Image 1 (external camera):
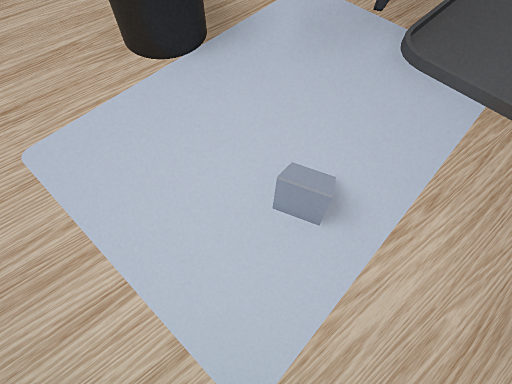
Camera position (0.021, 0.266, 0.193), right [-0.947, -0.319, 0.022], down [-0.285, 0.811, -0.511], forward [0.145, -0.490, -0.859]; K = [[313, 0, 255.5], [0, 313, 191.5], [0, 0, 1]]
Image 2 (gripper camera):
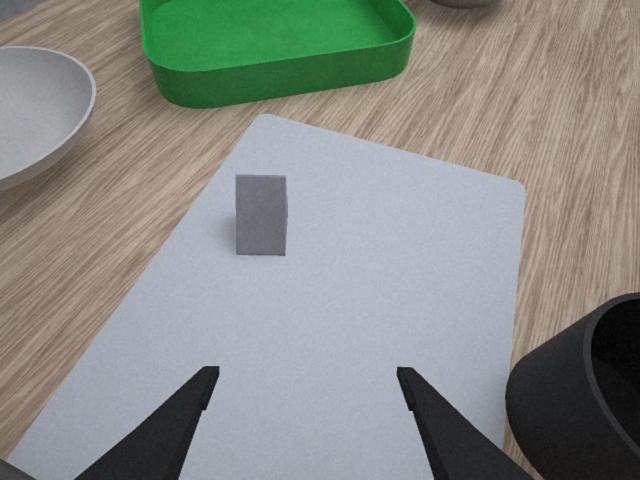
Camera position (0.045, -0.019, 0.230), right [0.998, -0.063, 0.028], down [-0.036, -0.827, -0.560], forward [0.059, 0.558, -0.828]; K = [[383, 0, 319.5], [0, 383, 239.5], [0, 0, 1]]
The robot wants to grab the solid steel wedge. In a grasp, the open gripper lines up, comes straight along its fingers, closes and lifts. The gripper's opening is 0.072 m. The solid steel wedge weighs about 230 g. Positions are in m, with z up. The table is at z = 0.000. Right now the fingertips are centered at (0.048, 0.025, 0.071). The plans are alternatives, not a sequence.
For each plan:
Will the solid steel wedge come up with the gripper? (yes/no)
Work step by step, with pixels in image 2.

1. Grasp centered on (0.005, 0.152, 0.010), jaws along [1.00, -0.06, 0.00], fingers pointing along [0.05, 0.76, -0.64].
Open fingertips: (190, 215) and (291, 217)
Their height above the table: 0.010 m
Way in: clear.
The fingers overlap it by 0.013 m from their tips.
Width at the pads: 0.033 m
Once gripped, the pads press on it head-on.
Weight: about 230 g
Center of mass: (262, 214)
The pads can hold that.
Answer: yes

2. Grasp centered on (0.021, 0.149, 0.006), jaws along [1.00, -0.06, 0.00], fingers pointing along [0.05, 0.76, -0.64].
Open fingertips: (214, 222) and (313, 223)
Their height above the table: 0.006 m
Way in: clear.
The fingers overlap it by 0.014 m from their tips.
Width at the pads: 0.033 m
Once gripped, the pads press on it head-on.
Weight: about 230 g
Center of mass: (262, 214)
The pads can hold that.
Answer: yes

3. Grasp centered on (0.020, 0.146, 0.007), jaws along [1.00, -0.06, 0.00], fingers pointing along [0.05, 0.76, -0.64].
Open fingertips: (211, 224) and (312, 225)
Their height above the table: 0.007 m
Way in: clear.
The fingers overlap it by 0.012 m from their tips.
Width at the pads: 0.033 m
Once gripped, the pads press on it head-on.
Weight: about 230 g
Center of mass: (262, 214)
The pads can hold that.
Answer: yes

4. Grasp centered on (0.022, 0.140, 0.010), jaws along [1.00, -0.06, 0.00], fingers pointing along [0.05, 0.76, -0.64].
Open fingertips: (212, 228) and (314, 229)
Their height above the table: 0.010 m
Way in: clear.
The fingers overlap it by 0.006 m from their tips.
Width at the pads: 0.033 m
Once gripped, the pads press on it head-on.
Weight: about 230 g
Center of mass: (262, 214)
The pads can hold that.
Answer: yes
